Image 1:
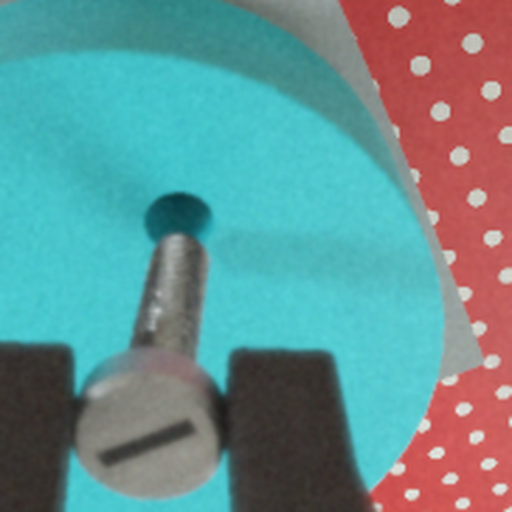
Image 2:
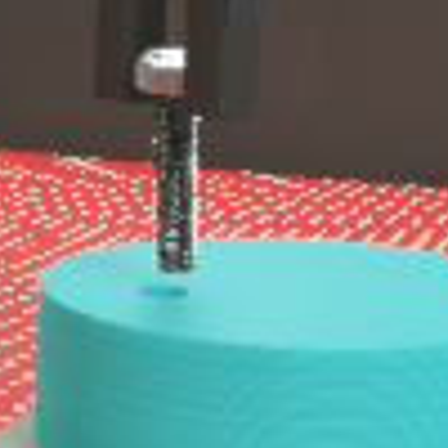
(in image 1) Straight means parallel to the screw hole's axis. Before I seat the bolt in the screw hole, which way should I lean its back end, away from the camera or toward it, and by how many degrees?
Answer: Away from the camera, by 7 degrees.
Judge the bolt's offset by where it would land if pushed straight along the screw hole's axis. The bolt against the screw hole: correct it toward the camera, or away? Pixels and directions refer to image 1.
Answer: toward the camera
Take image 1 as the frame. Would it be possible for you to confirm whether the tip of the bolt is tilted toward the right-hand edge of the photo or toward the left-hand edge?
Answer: It is tilted toward the right-hand edge.
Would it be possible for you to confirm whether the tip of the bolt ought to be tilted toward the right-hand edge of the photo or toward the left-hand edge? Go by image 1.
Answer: It ought to be tilted toward the left-hand edge.
